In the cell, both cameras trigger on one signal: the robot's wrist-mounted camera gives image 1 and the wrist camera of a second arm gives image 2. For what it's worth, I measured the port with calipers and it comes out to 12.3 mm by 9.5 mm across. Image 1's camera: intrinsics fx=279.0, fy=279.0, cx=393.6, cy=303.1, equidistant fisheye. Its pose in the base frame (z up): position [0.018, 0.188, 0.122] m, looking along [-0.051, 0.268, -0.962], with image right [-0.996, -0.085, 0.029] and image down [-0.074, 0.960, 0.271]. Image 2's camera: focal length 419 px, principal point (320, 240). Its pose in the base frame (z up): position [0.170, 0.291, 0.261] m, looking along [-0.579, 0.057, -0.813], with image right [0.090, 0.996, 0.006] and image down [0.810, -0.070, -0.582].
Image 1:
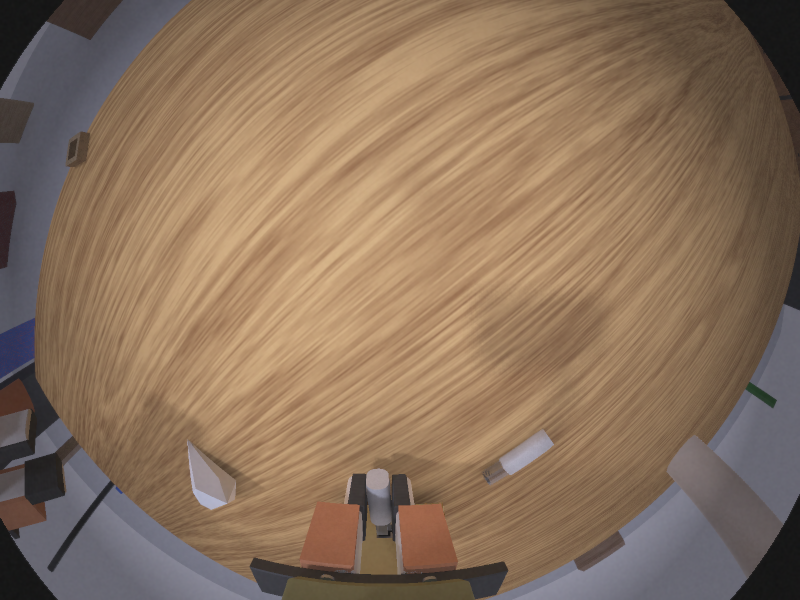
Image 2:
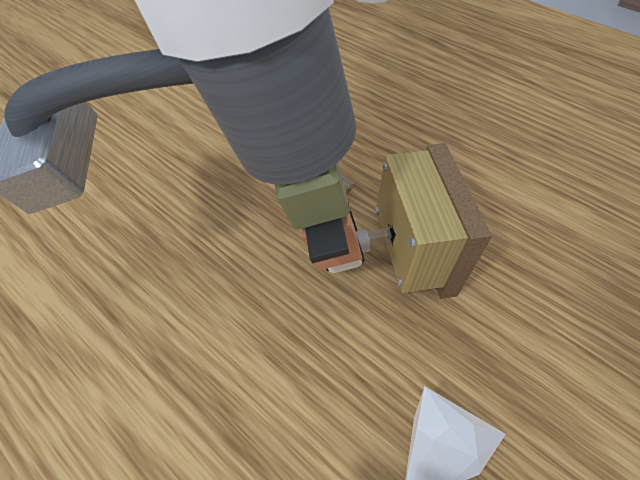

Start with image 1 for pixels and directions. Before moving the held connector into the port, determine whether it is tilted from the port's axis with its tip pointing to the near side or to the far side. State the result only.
near side
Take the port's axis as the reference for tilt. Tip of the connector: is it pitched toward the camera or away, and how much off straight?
Toward, 2.6°
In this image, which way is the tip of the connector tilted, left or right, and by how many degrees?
Right, 2.0 degrees
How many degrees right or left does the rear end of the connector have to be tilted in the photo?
2.0° right.
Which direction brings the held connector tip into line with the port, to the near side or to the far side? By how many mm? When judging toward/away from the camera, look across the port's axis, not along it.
1 mm to the far side
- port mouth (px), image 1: (384, 528)
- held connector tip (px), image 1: (382, 527)
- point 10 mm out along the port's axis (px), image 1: (384, 521)
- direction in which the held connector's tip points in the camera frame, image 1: [0.03, 0.97, 0.23]
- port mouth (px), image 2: (392, 235)
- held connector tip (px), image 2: (389, 236)
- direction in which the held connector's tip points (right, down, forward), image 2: [0.98, -0.18, 0.08]
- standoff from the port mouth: 3 mm
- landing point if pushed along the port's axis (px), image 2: (392, 236)
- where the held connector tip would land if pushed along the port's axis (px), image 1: (382, 529)
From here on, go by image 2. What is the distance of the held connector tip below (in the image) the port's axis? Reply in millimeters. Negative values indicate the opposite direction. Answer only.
0
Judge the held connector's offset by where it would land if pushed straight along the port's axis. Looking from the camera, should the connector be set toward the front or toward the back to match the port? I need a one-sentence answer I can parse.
It should be set toward the back.
